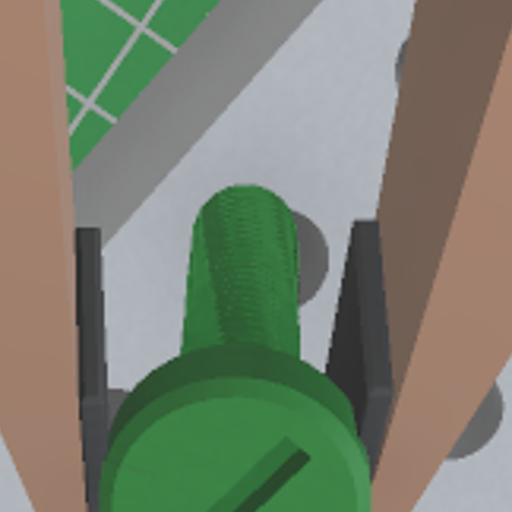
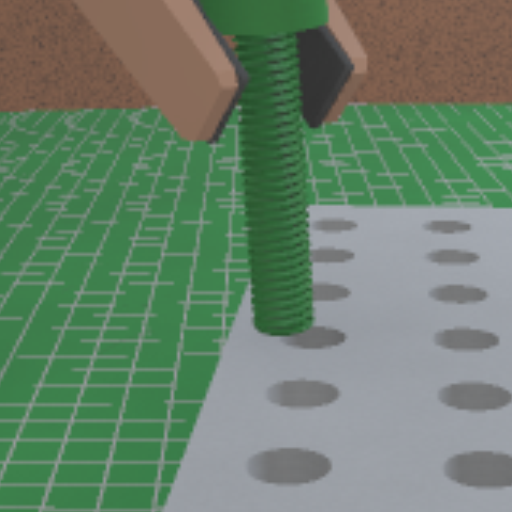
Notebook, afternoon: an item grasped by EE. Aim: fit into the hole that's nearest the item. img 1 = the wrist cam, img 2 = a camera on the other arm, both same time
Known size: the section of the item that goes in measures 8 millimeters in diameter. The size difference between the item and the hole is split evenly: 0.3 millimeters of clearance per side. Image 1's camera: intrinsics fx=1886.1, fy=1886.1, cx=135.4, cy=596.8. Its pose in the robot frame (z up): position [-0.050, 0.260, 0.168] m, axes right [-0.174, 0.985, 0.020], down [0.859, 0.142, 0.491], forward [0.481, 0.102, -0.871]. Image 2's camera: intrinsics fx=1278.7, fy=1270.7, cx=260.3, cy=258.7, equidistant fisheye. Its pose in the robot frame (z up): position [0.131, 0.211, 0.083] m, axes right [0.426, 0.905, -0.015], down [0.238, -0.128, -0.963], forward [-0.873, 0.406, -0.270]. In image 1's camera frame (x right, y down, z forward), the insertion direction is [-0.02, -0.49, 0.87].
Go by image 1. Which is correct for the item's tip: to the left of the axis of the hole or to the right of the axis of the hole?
Left

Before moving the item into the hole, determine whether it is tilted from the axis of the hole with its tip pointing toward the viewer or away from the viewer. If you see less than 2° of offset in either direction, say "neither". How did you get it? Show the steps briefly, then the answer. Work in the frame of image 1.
If it were straight, the item would be seen about 19° from end-on
It's seen about 20° from end-on
Its back end leans 20 - 19 = 1° away from the viewer, so its tip points toward the viewer
=> neither

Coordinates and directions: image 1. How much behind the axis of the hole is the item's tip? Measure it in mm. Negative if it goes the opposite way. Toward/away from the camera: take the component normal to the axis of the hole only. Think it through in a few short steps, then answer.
Image 1: tip at (244, 232), hole at (273, 261)
Image 2: tip at (283, 324), hole at (312, 337)
Let g be the gap along the axis, d the offset away from image 1's camera, and s the offset to the right in image 1
s ≈ -1.6 mm
In image 1 it looks -2.6 mm out along the axis: 0.34 g + 0.94 d + 0.02 s = -2.6
In image 2 it looks 1.6 mm out along the axis: 0.94 g - 0.2 d + 0.26 s = 1.6
Solving: g = 1.5 mm, d = -3.3 mm
=> -3.3

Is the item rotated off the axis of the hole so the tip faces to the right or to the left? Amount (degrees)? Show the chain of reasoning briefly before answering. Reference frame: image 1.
Tip at (244, 232)
30 mm back along its center line: (238, 402)
If it were straight, that would be at (279, 390)
The difference has a component of 42.5 px to the left
At about 16.32 px/mm, that's 42.5 / 16.32 = 2.6 mm
Its back end leans asin(2.6 / 30) = 5° that way, so its tip points to the right
=> 5° right

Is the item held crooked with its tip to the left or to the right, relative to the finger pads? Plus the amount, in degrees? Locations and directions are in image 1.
5° right
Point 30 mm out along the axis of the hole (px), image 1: (313, 422)
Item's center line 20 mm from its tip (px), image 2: (274, 173)
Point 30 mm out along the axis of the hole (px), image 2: (311, 102)
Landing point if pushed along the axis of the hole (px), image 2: (284, 335)
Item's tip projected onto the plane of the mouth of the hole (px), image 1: (243, 226)

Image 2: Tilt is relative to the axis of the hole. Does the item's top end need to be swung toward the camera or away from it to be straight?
The top end needs to be swung away from the camera.

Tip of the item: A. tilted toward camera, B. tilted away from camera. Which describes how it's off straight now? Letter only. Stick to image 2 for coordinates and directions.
B
